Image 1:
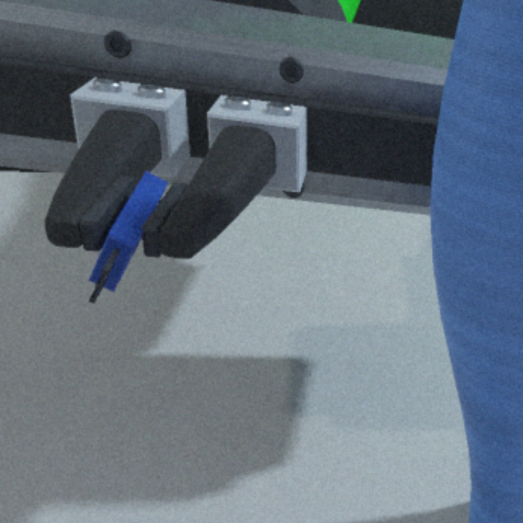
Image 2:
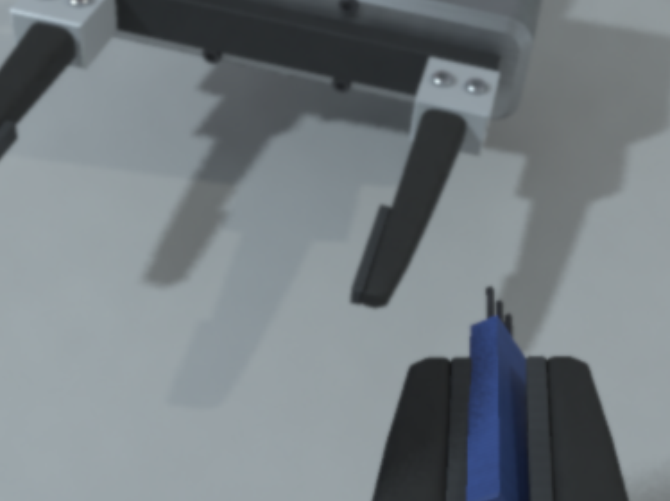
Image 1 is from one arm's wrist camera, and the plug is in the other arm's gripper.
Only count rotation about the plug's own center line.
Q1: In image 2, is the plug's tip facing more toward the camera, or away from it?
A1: away
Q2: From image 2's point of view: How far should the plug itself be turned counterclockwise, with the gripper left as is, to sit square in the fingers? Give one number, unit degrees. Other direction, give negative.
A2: -26.5
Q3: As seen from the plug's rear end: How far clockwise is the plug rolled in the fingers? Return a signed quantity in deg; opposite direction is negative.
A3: -26.5
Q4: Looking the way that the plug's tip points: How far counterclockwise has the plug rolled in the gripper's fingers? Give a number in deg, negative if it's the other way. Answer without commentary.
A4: 26.5
